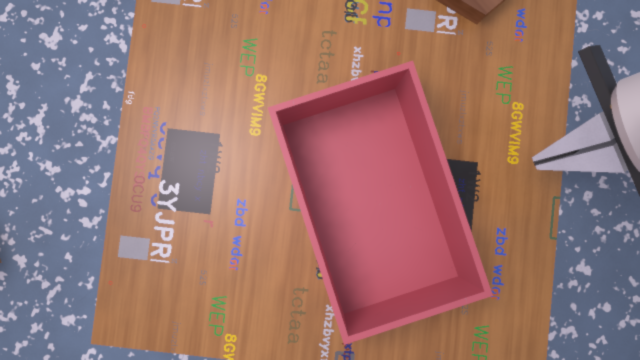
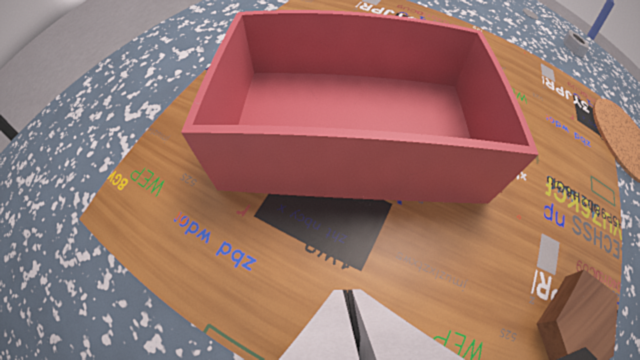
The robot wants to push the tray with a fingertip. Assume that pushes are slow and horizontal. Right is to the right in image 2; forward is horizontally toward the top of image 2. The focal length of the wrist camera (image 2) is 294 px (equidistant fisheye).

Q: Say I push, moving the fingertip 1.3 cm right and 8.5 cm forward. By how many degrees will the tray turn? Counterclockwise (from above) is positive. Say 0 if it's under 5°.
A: 0

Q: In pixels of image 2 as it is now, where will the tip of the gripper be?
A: [366, 103]

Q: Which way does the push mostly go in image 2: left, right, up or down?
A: up

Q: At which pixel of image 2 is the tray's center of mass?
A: [361, 105]

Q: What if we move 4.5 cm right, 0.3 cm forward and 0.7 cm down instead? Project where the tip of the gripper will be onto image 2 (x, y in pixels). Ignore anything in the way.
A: [463, 290]

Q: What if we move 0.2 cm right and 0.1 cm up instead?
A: [354, 304]
